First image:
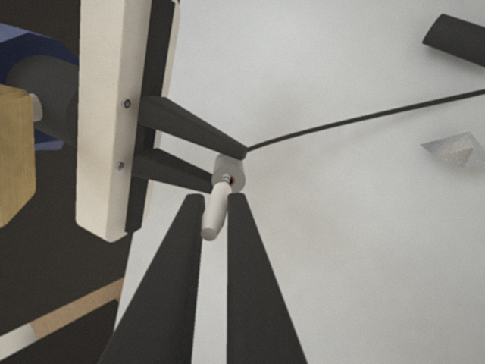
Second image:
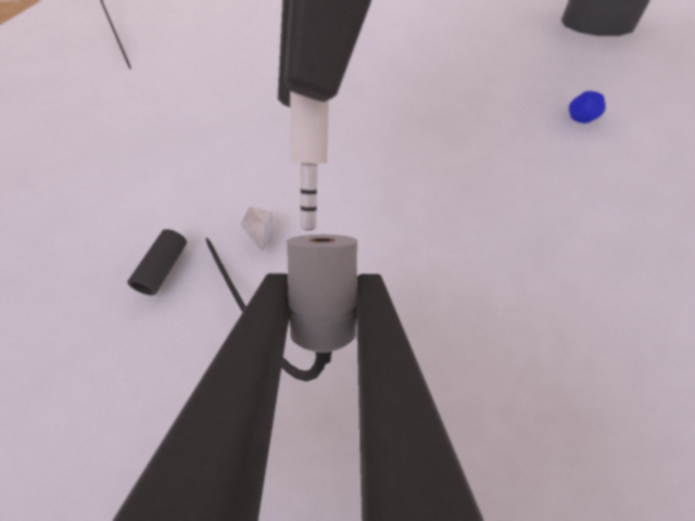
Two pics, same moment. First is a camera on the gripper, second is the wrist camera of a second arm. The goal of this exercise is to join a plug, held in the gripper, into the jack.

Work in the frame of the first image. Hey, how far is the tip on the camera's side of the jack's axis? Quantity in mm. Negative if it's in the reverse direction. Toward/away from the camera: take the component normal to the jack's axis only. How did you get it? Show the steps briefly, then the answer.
The first image: tip at (226, 176), jack at (228, 180)
The second image: tip at (308, 229), jack at (322, 240)
Let g be the gap along the axis, d the offset away from the first image's camera, and s the offset to the right in the first image
s ≈ -1.0 mm
In the first image it looks -1.9 mm out along the axis: 0.4 g + 0.92 d + 0.01 s = -1.9
In the second image it looks 2.4 mm out along the axis: 0.98 g + 0.03 d + 0.19 s = 2.4
Solving: g = 2.7 mm, d = -3.2 mm
Final answer: 3.2
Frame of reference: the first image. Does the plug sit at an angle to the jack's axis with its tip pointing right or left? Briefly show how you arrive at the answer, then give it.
Tip at (226, 176)
30 mm back along its center line: (215, 212)
If it were straight, that would be at (225, 211)
The difference has a component of 10.1 px left
At about 3.0 px/mm, that's 10.1 / 3.0 = 3.4 mm
Its back end leans asin(3.4 / 30) = 7° that way, so its tip points right
Final answer: right
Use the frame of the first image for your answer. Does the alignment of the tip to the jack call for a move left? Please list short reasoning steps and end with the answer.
Tip at (226, 176), jack at (228, 180)
Gap along the axis ≈ 2.8 mm
Pushed straight in, it lands at (226, 174)
Its miss has a component of 2.1 px left
Scale that way ≈ 2.16 px/mm
Offset = 2.1 / 2.16 = 1.0 mm
Final answer: no
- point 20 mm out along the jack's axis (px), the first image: (228, 201)
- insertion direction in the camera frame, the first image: [-0.05, -0.41, 0.91]
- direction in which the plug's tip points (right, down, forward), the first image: [0.06, -0.42, 0.91]
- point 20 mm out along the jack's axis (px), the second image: (321, 145)
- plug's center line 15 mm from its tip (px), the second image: (309, 156)
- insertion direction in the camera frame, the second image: [-0.01, 0.97, 0.25]
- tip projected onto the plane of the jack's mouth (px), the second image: (308, 241)
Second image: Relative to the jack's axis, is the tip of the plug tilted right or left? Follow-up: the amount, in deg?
2° left
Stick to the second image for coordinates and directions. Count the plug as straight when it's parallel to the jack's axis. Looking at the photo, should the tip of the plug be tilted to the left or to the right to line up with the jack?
To the right.
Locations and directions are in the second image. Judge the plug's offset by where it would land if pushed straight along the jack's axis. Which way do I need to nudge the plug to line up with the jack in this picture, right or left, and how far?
Right, 3.0 mm
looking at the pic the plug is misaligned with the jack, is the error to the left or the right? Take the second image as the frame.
to the left
